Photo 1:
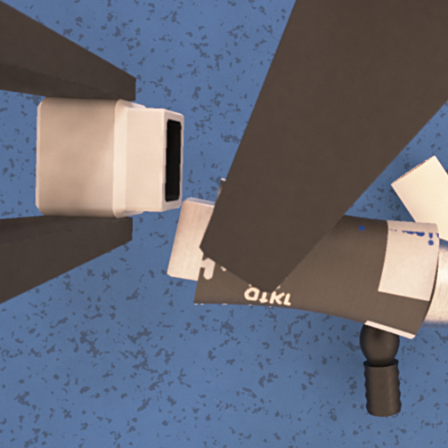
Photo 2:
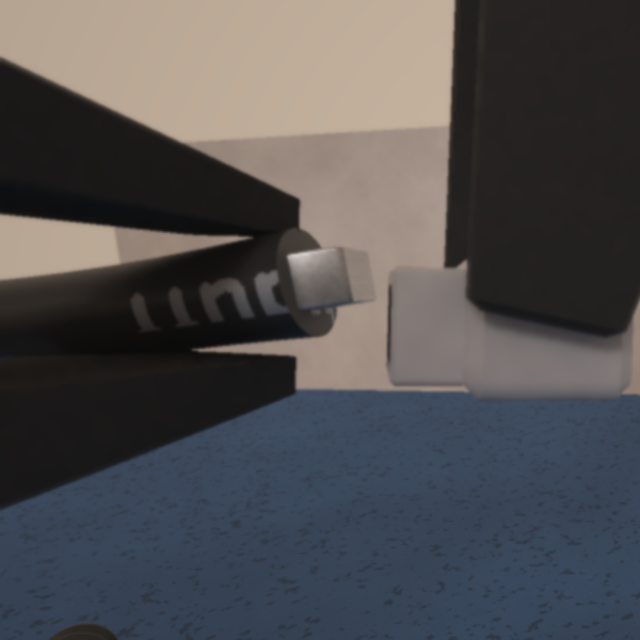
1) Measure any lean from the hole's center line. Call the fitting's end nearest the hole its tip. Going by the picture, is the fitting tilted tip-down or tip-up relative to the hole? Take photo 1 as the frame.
tip-up
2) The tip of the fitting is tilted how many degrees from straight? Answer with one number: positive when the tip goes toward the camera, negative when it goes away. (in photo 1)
+13°
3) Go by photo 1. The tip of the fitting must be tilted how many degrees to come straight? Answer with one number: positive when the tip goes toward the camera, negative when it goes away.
-13°
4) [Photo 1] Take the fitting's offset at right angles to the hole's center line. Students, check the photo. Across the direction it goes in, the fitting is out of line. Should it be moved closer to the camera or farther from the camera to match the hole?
Farther
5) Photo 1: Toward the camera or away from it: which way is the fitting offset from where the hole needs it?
Toward
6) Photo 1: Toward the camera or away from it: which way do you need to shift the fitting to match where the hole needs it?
Away
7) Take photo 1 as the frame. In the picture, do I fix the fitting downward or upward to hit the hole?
Fix it upward in the picture.
